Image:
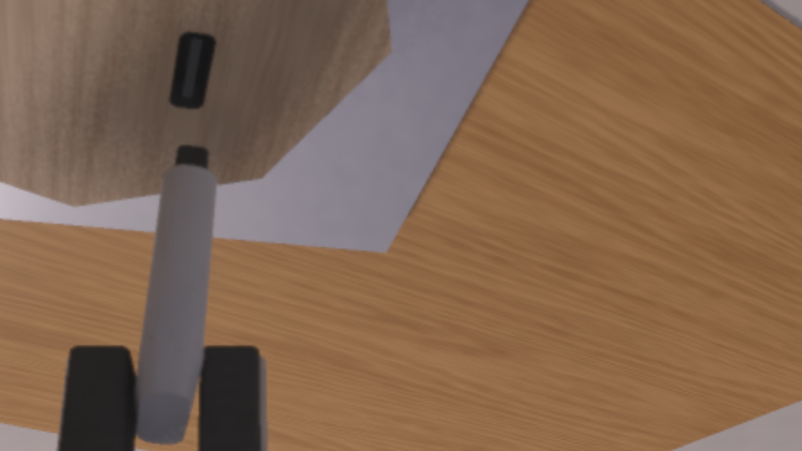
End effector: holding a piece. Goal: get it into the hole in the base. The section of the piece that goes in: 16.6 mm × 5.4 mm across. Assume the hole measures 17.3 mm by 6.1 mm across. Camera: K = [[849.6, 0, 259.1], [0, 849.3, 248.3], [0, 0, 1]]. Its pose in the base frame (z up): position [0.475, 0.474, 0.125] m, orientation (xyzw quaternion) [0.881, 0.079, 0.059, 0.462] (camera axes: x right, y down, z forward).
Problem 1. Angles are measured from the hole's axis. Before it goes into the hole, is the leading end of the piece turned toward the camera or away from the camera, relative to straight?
away
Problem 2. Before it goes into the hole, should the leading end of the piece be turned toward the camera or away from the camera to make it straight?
toward
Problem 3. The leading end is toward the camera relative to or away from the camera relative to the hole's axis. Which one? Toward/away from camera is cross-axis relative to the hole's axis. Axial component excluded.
Away
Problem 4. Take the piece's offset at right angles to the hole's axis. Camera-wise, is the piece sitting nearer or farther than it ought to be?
farther
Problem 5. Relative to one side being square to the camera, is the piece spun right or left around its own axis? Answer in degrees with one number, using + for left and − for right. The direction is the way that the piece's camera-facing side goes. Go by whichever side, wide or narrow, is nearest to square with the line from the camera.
-1.4
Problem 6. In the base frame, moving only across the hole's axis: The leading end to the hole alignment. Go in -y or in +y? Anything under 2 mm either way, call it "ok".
+y
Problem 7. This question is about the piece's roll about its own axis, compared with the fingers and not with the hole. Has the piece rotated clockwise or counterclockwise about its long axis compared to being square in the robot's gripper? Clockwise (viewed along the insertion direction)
Clockwise
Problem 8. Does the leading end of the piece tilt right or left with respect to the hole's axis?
Right
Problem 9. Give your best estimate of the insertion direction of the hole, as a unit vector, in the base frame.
[0.00, 0.00, -1.00]
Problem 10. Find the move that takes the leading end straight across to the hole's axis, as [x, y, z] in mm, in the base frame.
[-1.5, 14.3, 0.0]
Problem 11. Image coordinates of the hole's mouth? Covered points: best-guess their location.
(191, 72)
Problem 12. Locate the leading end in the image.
(189, 177)
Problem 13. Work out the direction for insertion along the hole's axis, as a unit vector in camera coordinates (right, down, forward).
[-0.03, -0.82, 0.57]
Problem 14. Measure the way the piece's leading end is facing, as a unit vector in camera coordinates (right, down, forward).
[0.03, -0.80, 0.60]
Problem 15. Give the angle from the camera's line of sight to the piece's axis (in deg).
48.8
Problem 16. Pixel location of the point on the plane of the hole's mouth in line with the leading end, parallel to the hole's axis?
(190, 131)
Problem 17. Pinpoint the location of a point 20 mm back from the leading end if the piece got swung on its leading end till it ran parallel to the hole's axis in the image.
(187, 274)
